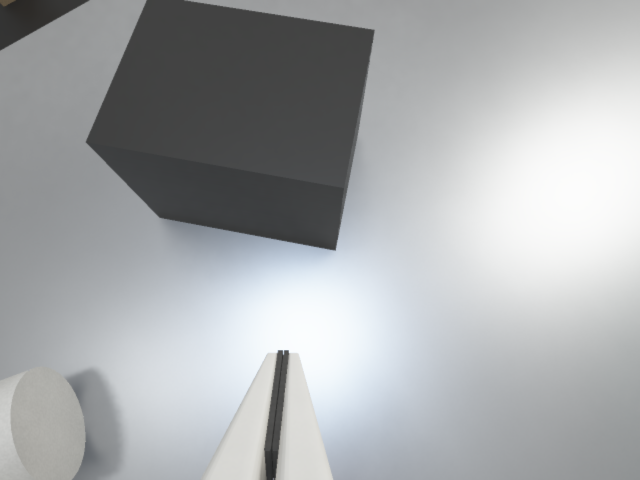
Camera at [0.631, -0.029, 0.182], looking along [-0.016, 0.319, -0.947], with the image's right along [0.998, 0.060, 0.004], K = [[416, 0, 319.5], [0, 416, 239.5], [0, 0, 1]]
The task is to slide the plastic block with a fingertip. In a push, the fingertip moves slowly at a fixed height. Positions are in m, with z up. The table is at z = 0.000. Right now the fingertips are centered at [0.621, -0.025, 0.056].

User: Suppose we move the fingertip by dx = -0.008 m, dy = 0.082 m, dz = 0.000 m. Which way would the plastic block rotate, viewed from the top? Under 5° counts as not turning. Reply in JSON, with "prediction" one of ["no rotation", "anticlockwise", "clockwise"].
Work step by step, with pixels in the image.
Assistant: The push goes from [284, 365] to [281, 121].
In the image, it goes mostly up.
The center of mass is at [252, 136]. Projected to the push's height, it's at [242, 100].
The push's line passes right of the center of mass.
Pushing up, right of the center of mass, turns it counterclockwise.
Answer: {"prediction": "anticlockwise"}

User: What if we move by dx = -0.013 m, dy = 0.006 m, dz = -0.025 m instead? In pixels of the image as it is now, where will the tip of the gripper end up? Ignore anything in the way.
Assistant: [253, 348]

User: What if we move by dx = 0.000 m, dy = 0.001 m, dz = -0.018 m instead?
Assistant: [288, 362]

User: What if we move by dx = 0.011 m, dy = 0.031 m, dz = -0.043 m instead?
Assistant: [325, 291]

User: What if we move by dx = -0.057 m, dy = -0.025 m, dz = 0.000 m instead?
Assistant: [66, 447]
